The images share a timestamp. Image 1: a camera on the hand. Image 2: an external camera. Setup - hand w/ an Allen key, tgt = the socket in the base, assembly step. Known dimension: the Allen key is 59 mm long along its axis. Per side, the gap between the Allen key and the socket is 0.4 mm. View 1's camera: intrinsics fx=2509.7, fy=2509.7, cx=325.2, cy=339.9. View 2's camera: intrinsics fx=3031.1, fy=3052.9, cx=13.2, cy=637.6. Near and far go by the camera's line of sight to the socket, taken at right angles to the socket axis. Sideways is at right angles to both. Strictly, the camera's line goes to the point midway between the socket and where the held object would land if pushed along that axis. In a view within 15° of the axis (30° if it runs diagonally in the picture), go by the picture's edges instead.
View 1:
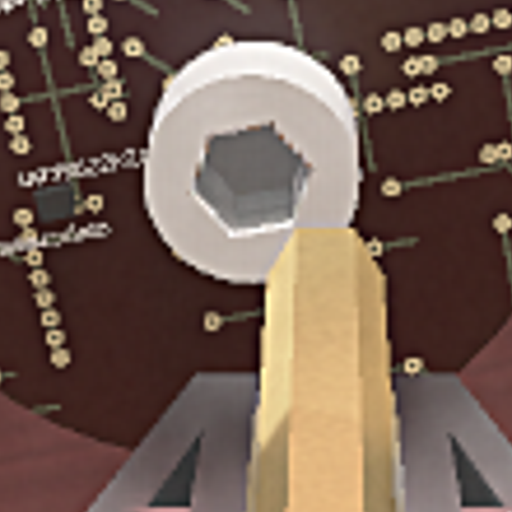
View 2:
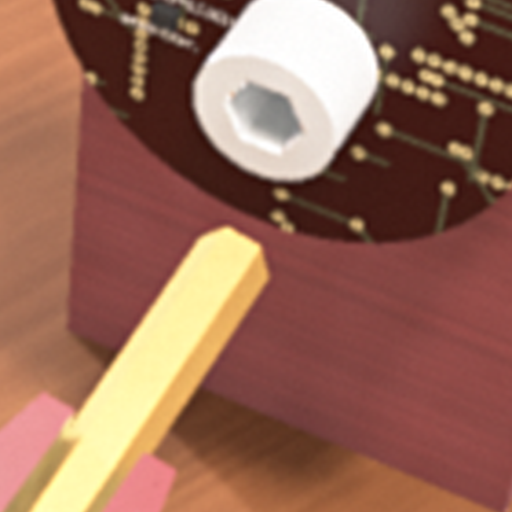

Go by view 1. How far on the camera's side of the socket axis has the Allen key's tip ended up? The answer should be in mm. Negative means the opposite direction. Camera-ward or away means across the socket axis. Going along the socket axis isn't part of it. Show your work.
View 1: tip at (325, 273), socket at (251, 180)
View 2: tip at (236, 254), socket at (264, 117)
Let g be the gap along the axis, d the offset away from view 1's camera, and s the offset to the right in view 1
s ≈ 5.8 mm
In view 1 it looks 6.1 mm out along the axis: 0.29 g + 0.96 d - 0.05 s = 6.1
In view 2 it looks 13.1 mm out along the axis: 0.74 g + 0.67 d - 0.07 s = 13.1
Solving: g = 16.8 mm, d = 1.6 mm
Answer: -1.6
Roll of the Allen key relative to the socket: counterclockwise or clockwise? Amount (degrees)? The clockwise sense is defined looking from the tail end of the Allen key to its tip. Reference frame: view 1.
12° clockwise
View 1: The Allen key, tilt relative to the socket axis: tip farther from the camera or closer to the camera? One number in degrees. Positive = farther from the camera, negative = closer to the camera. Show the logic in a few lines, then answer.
If it were straight, the Allen key would be seen about 19° from end-on
It's seen about 20° from end-on
Its tail end leans 20 - 19 = 1° farther from the camera, so its tip points closer to the camera
Answer: -1
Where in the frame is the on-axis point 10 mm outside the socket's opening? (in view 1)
(247, 219)
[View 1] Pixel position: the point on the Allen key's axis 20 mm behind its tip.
(325, 383)
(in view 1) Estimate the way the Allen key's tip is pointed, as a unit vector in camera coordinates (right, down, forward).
[0.00, -0.37, 0.93]
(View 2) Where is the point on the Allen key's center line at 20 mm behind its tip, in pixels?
(149, 384)
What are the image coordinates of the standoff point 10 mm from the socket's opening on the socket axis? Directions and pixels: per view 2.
(223, 175)
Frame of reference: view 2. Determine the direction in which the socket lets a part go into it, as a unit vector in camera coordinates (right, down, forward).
[0.48, -0.70, 0.53]
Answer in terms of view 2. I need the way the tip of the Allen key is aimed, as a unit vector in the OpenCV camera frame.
[0.48, -0.72, 0.50]
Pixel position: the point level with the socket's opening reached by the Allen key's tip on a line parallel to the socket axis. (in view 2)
(305, 154)
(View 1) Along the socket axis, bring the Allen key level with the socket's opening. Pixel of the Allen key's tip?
(325, 203)
